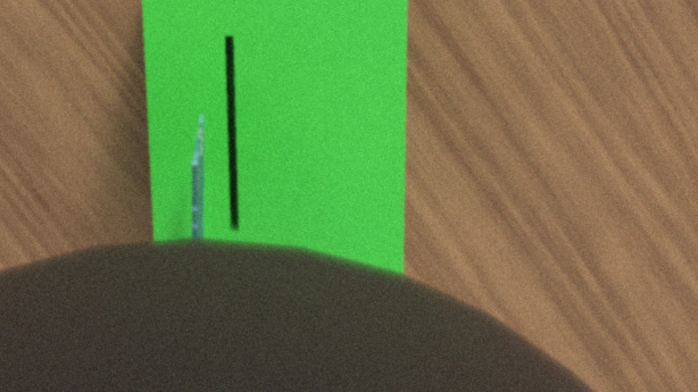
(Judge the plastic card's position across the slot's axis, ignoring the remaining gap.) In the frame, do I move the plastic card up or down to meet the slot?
up
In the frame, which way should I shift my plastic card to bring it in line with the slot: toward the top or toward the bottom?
top
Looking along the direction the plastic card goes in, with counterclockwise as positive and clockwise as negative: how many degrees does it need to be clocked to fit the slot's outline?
2°
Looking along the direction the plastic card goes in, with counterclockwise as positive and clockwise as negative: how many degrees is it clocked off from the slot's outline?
-2°
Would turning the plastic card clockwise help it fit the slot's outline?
No.
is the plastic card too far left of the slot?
yes
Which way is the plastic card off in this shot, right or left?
It's off to the left.
